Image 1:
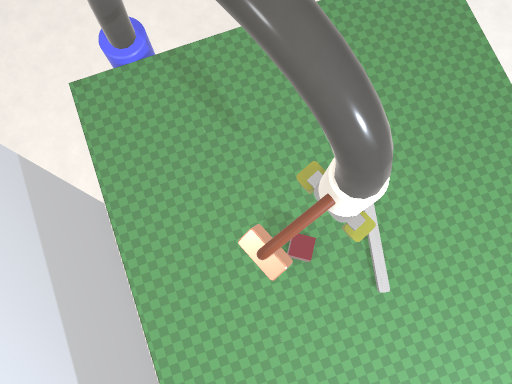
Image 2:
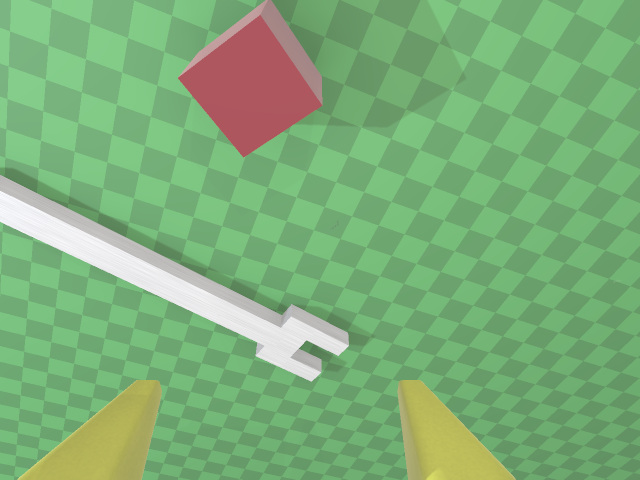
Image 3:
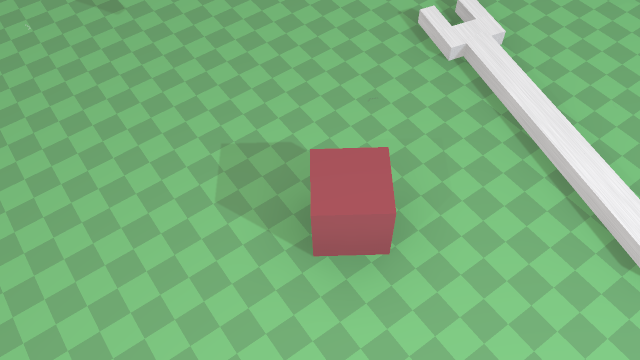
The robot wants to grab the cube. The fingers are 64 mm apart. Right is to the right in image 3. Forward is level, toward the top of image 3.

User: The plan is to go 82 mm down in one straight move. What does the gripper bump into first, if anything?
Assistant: Nothing
